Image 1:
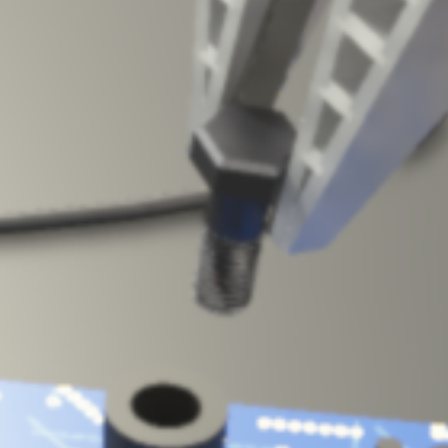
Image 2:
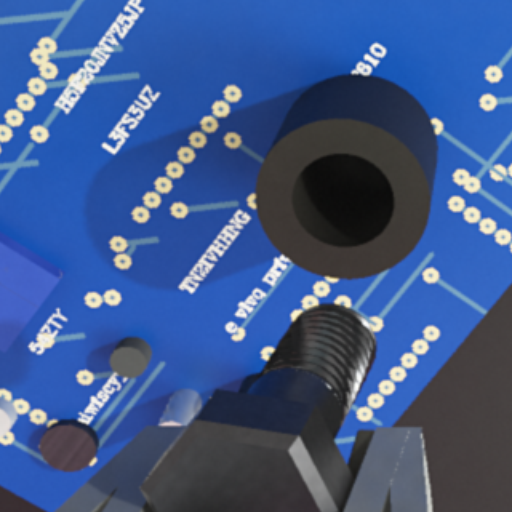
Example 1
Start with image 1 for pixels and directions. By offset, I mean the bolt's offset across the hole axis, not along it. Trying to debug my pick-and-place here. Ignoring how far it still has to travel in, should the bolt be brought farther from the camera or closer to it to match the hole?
Closer
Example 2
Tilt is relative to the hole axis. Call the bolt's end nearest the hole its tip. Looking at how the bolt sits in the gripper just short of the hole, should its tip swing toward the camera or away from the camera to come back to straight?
Its tip should swing 6° toward the camera.
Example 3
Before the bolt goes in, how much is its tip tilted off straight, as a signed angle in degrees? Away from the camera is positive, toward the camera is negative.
+6°
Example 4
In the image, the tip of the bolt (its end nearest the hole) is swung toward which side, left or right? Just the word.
left
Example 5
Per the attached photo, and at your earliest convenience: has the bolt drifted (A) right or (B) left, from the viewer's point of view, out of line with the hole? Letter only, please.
A
